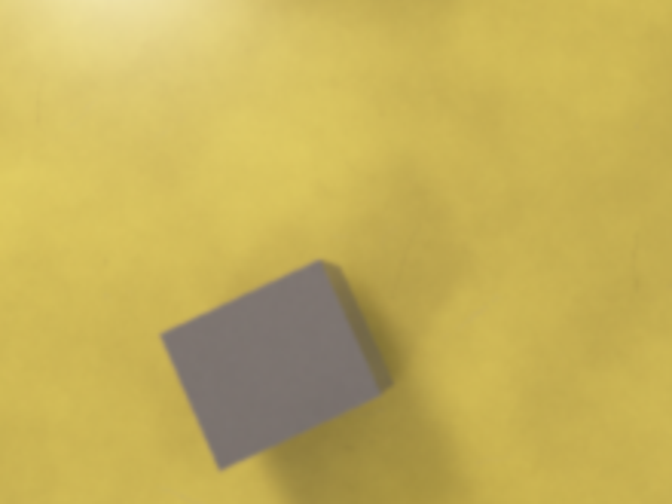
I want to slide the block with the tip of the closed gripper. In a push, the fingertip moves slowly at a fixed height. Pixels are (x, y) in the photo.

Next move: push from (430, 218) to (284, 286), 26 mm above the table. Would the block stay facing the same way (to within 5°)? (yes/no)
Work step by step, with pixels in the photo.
In the photo, it goes mostly left.
The center of mass is at (284, 360).
The push's line passes above the center of mass.
Pushing left, above the center of mass, turns it counterclockwise.
Answer: no
